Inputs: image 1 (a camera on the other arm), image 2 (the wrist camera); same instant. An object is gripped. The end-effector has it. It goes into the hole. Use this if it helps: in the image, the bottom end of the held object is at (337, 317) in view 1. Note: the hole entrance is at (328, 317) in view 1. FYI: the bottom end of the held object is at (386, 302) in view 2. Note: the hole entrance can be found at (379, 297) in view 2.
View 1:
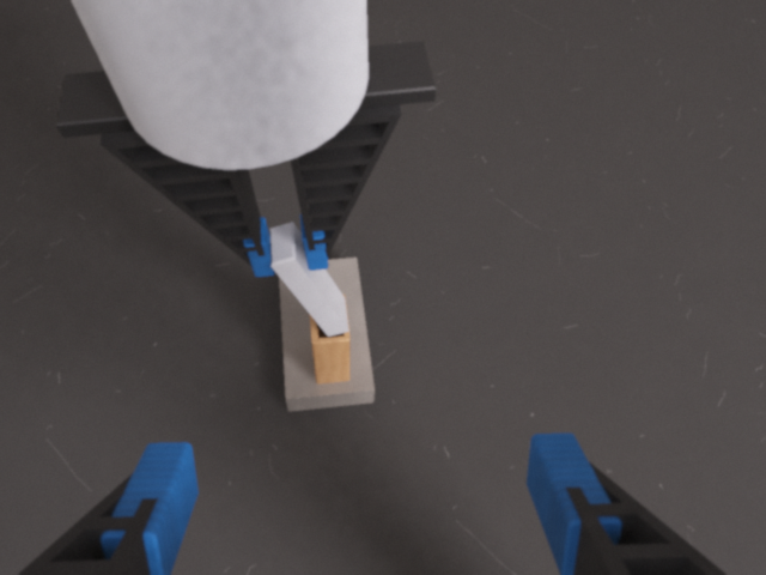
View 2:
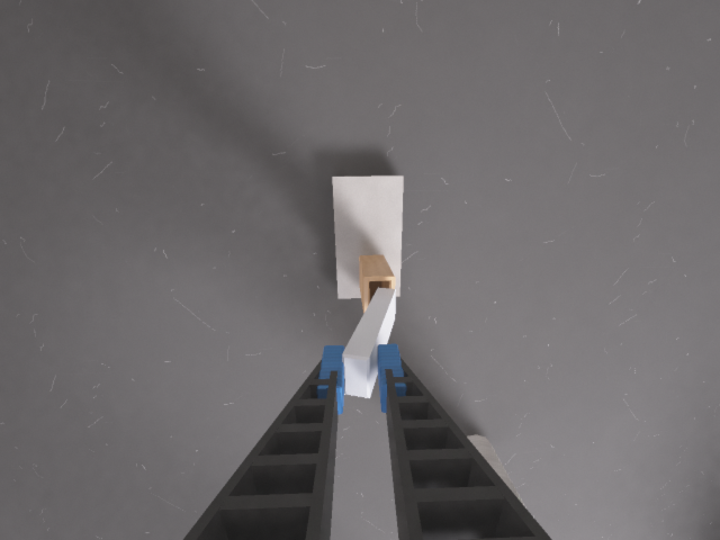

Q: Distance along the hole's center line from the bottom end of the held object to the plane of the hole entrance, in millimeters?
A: 2.9 mm
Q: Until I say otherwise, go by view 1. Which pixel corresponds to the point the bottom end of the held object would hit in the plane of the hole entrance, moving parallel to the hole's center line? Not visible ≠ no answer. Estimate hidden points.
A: (337, 320)
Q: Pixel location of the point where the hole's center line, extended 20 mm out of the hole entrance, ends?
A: (327, 298)
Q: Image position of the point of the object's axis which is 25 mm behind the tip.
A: (320, 295)
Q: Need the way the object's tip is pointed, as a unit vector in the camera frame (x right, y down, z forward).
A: [0.27, 0.47, 0.84]
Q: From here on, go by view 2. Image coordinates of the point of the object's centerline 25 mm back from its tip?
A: (379, 320)
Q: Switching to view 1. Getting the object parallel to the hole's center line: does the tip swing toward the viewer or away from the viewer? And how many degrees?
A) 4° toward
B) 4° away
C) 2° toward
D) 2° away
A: C
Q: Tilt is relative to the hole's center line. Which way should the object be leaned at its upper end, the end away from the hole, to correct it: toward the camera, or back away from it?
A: Back away from it
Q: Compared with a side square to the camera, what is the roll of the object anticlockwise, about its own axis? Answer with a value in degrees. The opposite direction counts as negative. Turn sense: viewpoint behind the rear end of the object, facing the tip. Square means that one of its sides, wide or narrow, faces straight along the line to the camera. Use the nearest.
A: -26
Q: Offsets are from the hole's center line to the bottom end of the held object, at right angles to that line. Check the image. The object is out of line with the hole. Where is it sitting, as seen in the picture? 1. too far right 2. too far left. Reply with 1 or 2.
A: 1
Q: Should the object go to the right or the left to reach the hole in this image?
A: The left
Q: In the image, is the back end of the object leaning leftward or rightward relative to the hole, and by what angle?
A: Leftward, 18°
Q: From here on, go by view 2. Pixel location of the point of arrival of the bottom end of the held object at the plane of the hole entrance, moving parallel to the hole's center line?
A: (386, 300)
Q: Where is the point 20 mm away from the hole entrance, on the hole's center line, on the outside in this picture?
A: (383, 311)
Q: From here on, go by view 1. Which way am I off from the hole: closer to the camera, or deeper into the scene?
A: Closer to the camera.
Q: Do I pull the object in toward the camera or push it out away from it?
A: Push it out away from the camera, 1.9 mm.
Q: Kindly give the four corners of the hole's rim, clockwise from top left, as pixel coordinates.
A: (315, 301), (339, 299), (343, 334), (318, 337)
